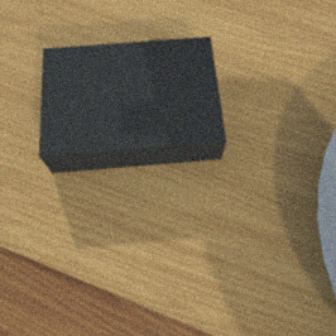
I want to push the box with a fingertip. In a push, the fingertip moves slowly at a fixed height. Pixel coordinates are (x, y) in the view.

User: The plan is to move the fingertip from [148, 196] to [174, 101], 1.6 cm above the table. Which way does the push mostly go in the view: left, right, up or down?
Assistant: up

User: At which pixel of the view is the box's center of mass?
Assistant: [132, 104]

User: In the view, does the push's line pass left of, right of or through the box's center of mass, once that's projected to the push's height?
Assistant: Right of it

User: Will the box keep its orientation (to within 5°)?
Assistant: No.
